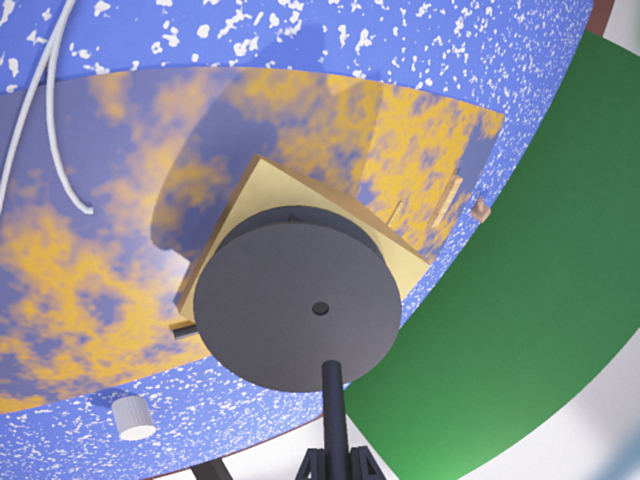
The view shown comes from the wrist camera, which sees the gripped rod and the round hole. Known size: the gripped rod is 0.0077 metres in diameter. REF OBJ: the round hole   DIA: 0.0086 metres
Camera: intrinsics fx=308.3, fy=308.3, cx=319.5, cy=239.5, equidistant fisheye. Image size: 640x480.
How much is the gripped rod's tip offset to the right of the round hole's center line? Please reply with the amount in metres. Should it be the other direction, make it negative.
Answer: +0.0027

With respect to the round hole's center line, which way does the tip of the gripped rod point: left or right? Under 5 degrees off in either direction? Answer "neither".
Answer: neither

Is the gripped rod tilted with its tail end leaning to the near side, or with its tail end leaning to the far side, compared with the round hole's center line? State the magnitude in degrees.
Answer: far side, 5 degrees

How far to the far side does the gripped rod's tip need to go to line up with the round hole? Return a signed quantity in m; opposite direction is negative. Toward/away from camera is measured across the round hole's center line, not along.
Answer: +0.0008

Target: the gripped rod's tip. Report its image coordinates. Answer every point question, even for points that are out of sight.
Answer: (331, 366)

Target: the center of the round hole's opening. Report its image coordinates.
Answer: (320, 308)

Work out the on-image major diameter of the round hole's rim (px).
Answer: 17 px

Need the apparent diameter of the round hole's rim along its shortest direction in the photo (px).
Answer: 14 px

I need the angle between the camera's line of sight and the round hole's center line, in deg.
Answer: 35 degrees

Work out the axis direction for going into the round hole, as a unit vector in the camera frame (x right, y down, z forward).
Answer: [-0.03, -0.37, 0.93]

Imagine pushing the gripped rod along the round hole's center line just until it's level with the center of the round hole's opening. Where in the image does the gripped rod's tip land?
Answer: (325, 307)

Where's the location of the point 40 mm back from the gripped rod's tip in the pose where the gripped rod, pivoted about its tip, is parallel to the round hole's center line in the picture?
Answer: (339, 457)
